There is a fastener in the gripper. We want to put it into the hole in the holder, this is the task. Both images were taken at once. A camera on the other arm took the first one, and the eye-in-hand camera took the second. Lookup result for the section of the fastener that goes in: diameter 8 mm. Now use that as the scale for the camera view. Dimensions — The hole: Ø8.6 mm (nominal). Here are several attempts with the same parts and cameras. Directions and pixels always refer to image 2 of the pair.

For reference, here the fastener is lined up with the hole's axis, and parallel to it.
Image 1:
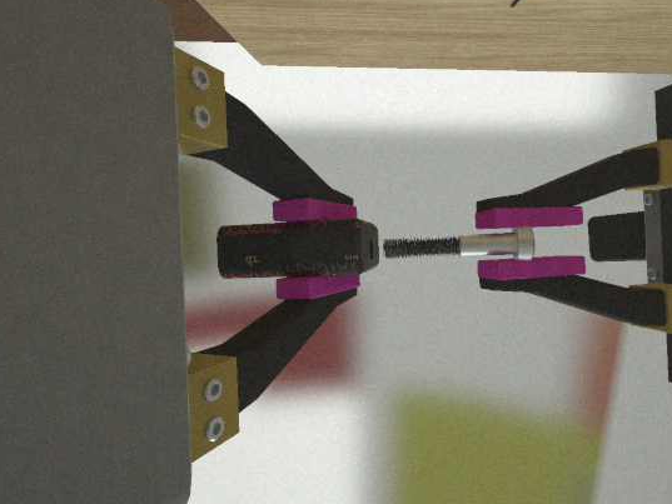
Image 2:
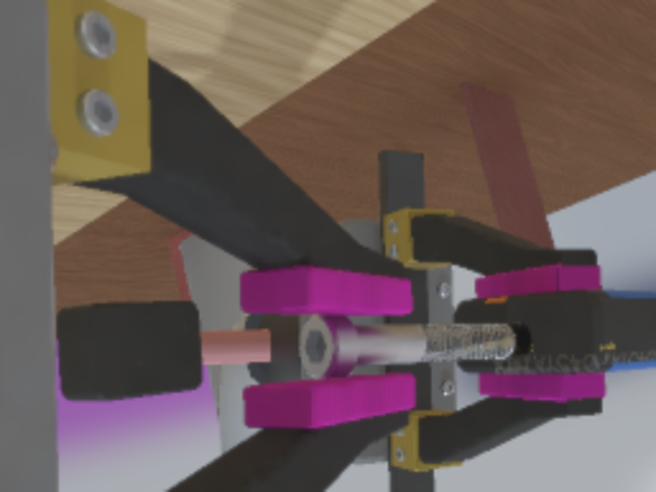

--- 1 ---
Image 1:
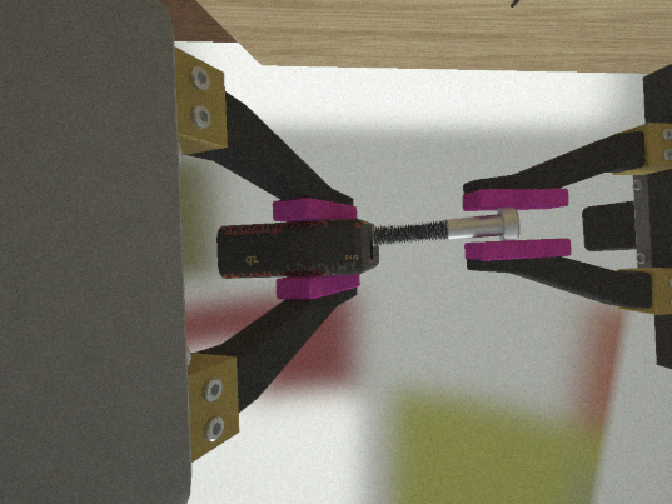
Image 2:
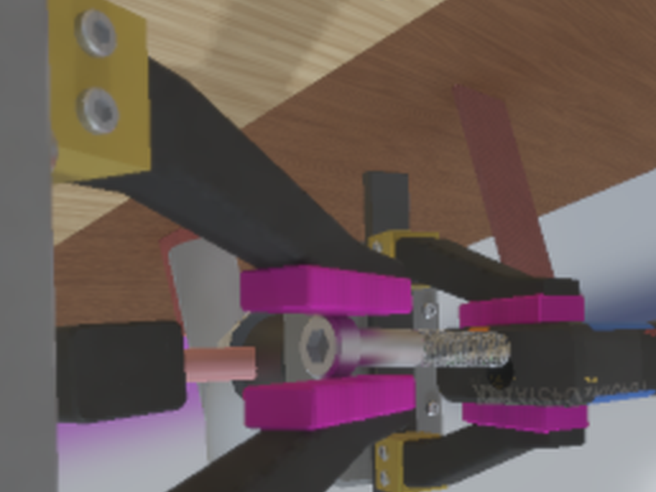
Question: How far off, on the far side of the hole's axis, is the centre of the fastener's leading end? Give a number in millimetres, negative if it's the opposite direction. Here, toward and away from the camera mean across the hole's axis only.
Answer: -0.5
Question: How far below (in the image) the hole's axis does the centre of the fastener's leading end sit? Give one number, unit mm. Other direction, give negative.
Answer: -4.9
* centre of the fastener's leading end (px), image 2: (497, 350)
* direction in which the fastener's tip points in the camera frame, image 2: [0.71, 0.04, 0.71]

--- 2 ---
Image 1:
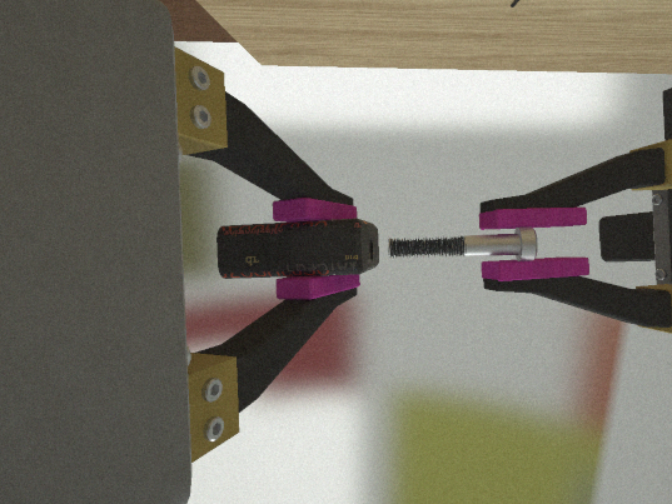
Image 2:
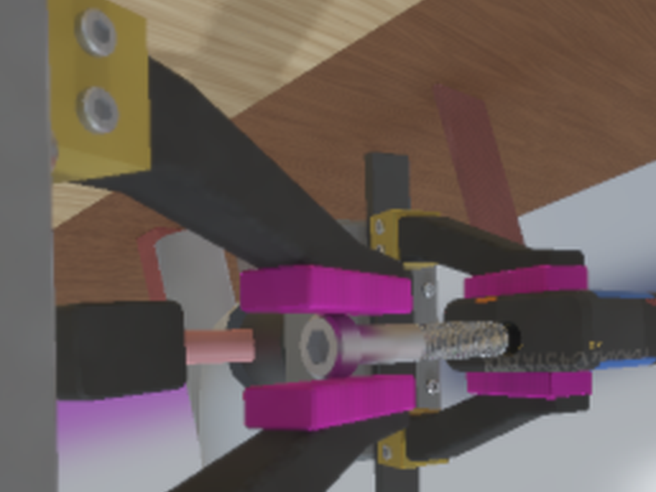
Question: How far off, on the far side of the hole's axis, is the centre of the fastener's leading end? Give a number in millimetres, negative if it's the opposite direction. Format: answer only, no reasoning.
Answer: -2.0
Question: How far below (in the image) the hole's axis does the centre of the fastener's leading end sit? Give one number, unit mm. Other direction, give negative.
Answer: -0.1
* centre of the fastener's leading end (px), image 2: (495, 338)
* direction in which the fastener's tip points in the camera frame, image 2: [0.70, -0.02, 0.72]
